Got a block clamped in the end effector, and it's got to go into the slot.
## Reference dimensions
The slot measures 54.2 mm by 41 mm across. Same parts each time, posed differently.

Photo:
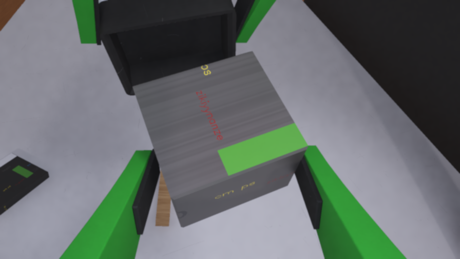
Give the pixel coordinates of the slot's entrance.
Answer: (176, 57)
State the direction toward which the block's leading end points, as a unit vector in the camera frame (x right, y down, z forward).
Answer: [-0.38, -0.81, 0.45]

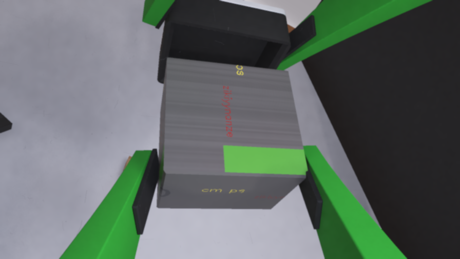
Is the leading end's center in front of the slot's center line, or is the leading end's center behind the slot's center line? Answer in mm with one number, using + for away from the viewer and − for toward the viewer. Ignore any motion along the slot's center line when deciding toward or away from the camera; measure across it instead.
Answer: -8.2
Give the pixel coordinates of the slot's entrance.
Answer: (220, 64)
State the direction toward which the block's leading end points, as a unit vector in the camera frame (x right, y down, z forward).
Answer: [-0.07, -0.86, 0.50]

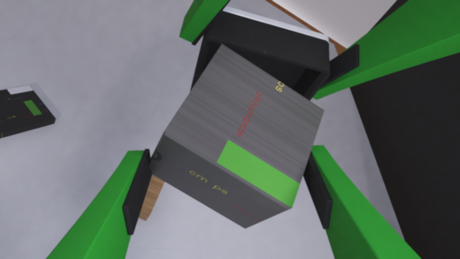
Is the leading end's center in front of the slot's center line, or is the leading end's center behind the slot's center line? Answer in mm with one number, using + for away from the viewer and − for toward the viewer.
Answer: -5.0
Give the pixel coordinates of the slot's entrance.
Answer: (253, 86)
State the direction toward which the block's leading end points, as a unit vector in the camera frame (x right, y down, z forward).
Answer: [0.39, -0.74, 0.55]
